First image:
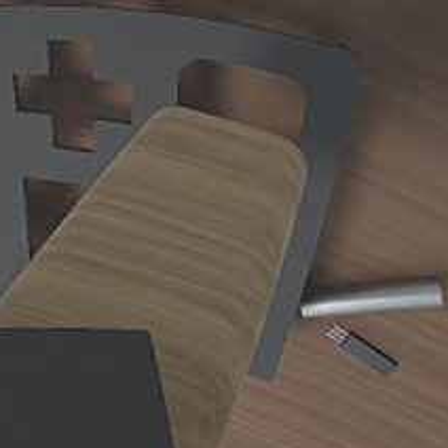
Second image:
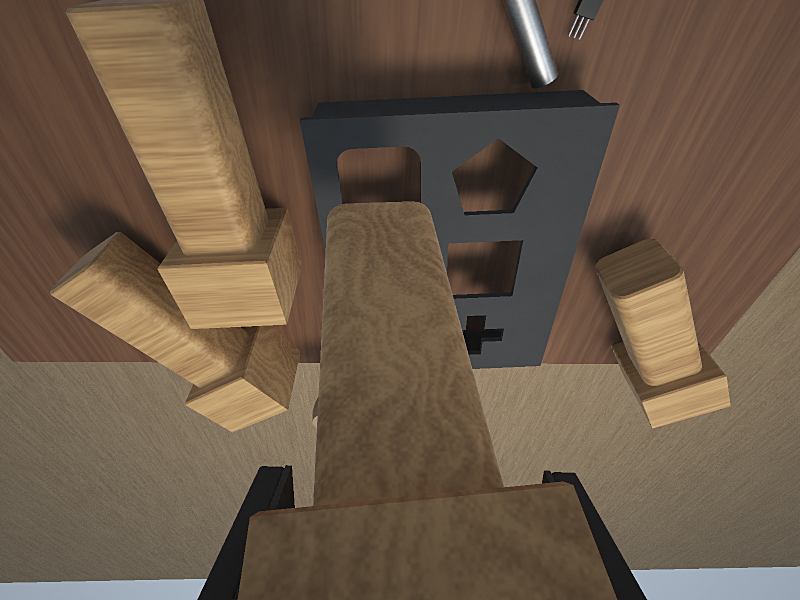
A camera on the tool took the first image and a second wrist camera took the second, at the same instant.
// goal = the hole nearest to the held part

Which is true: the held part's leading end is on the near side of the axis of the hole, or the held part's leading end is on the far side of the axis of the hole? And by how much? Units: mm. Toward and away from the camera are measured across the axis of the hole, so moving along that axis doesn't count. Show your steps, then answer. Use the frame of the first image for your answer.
The first image: tip at (219, 187), hole at (237, 123)
The second image: tip at (379, 243), hole at (380, 187)
Let g be the gap along the axis, d the offset away from the first image's camera, and s the offset to the right in the first image
s ≈ 1.4 mm
In the first image it looks 16.3 mm out along the axis: 0.34 g + 0.94 d - 0.01 s = 16.3
In the second image it looks 20.3 mm out along the axis: 0.45 g + 0.08 d - 0.89 s = 20.3
Solving: g = 47.9 mm, d = 0.0 mm
=> 0.0 mm

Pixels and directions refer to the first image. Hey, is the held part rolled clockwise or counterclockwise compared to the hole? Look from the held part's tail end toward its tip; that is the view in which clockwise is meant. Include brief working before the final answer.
Across its tip, its midline runs from (150, 166) to (289, 211)
Matched to the hole, that would run from (150, 169) to (290, 208)
So it's rolled about 3° clockwise
=> clockwise

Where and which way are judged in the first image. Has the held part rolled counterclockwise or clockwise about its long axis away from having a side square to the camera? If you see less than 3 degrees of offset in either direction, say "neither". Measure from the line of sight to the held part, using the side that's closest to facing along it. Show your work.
Across its tip, its midline runs from (150, 166) to (289, 211)
Square to the camera, that would run from (153, 153) to (284, 223)
So it's rolled about 12° counterclockwise
=> counterclockwise

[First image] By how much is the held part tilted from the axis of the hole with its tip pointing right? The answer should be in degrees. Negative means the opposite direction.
3
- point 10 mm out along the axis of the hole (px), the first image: (233, 134)
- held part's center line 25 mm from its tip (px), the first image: (192, 240)
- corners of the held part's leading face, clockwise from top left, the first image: (157, 103), (308, 149), (272, 266), (144, 221)
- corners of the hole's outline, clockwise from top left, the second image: (334, 149), (420, 145), (421, 221), (345, 224)
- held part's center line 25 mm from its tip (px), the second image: (384, 289)
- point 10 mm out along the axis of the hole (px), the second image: (380, 198)
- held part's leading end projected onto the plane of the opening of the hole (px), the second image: (381, 185)
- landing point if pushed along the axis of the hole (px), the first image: (241, 126)

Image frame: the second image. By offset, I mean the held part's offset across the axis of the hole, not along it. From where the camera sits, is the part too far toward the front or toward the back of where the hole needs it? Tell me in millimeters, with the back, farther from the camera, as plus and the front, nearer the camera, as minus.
-1.3 mm

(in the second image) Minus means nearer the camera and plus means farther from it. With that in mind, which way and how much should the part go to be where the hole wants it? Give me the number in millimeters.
+1.3 mm
